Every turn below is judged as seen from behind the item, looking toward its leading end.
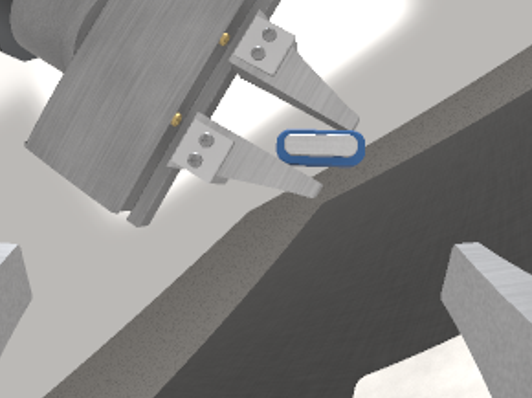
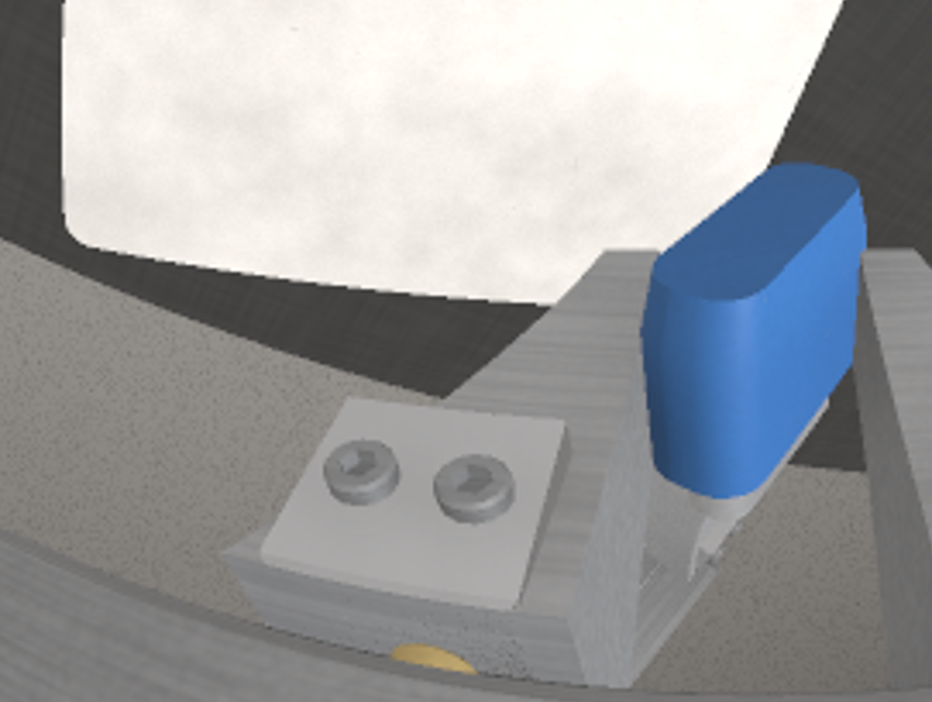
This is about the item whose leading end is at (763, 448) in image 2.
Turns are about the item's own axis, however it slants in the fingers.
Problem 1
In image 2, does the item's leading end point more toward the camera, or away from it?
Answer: away
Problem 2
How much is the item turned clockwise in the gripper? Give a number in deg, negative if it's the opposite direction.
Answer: 28.4
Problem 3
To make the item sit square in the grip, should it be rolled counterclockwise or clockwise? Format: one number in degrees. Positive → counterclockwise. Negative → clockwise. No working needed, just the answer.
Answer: 28.4
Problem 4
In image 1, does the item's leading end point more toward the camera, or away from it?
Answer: toward
